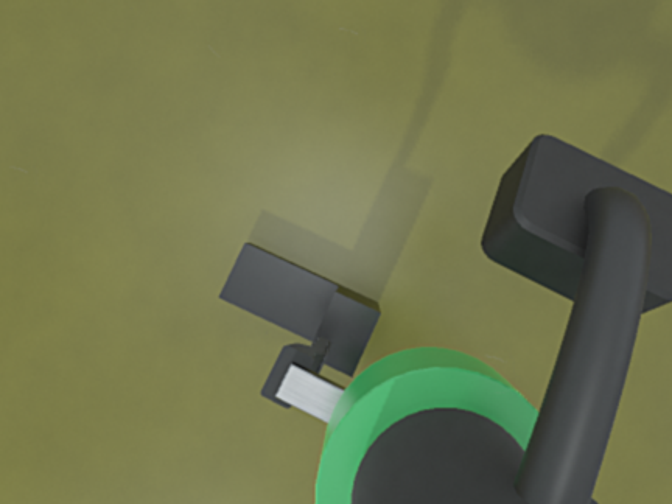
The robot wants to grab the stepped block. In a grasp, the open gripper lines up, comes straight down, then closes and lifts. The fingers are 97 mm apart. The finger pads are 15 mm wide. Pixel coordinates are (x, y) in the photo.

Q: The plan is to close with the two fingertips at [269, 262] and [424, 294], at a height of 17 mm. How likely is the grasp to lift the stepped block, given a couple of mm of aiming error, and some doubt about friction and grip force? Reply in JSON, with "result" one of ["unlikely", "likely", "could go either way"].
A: {"result": "unlikely"}
